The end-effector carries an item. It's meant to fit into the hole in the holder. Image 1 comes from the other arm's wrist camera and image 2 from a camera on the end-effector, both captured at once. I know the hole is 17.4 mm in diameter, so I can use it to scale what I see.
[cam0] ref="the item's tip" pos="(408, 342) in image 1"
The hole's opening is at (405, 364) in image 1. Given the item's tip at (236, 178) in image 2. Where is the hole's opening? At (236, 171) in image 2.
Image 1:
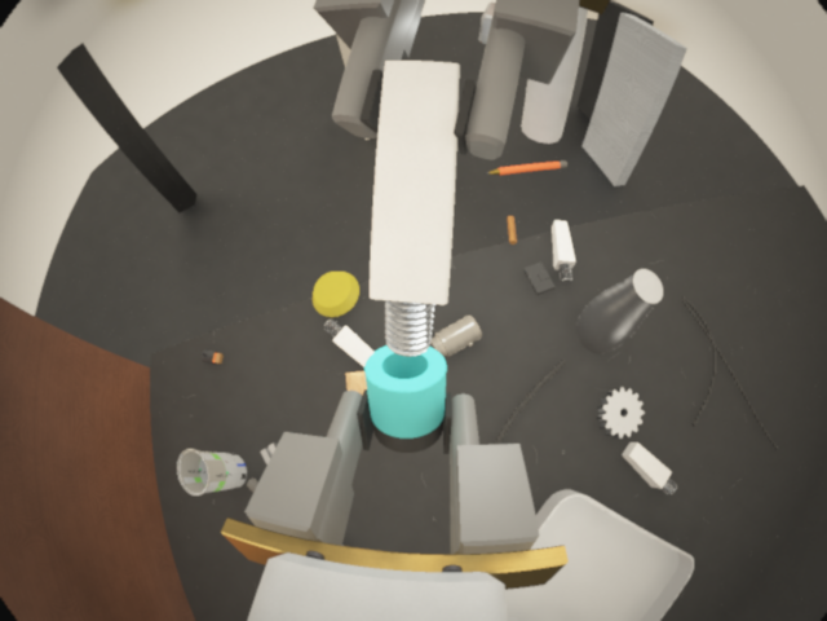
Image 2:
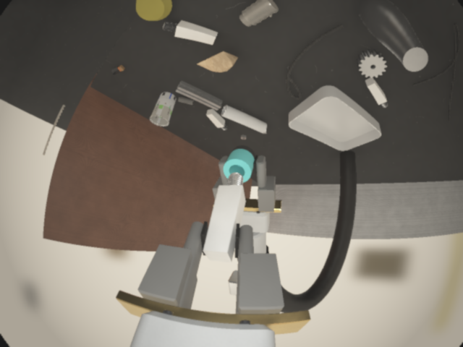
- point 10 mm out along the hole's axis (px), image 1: (404, 341)
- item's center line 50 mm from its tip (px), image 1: (415, 198)
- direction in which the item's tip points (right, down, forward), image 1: [-0.06, 0.84, 0.54]
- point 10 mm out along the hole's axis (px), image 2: (234, 176)
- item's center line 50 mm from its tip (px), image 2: (227, 217)
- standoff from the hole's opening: 10.5 mm
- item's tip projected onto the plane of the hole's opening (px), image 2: (238, 172)
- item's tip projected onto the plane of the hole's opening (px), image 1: (409, 366)

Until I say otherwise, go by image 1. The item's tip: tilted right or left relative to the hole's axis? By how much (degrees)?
left, 4°

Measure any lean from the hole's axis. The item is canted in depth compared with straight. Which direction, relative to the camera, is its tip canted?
Away from the camera

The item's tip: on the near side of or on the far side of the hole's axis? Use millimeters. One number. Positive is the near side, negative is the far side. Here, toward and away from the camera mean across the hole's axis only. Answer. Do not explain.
1.4

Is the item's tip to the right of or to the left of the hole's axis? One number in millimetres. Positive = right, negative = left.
1.4

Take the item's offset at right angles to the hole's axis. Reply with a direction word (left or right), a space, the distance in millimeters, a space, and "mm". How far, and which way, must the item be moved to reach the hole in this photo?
left 1.4 mm
